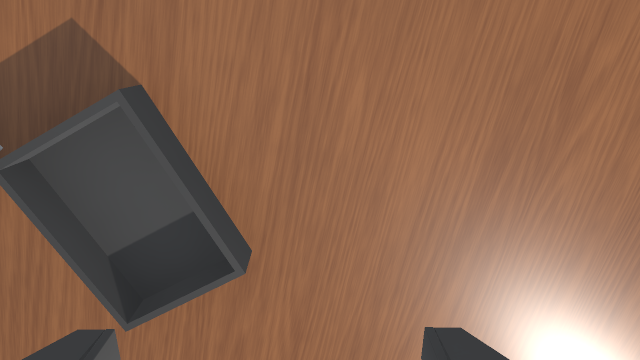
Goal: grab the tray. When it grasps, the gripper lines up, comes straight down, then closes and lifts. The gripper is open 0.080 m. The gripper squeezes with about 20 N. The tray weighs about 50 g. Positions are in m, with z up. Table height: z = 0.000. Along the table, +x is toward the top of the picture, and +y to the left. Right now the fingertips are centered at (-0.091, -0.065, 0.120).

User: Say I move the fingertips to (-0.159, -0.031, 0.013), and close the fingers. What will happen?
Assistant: A finger hits the tray on the way in.

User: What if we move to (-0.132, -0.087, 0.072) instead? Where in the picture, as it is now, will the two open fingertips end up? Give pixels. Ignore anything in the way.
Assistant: (244, 337) and (435, 336)
